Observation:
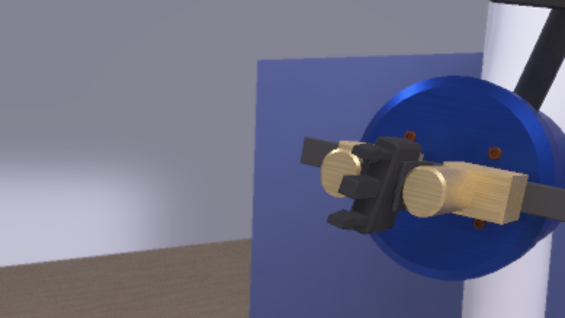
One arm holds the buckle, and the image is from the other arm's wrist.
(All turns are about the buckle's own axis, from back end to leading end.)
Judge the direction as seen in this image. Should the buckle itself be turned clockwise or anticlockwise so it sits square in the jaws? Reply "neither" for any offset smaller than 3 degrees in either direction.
anticlockwise

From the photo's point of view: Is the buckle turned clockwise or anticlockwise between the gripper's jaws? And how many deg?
clockwise, 9.6 degrees

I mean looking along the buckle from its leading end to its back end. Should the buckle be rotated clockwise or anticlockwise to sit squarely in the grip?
anticlockwise
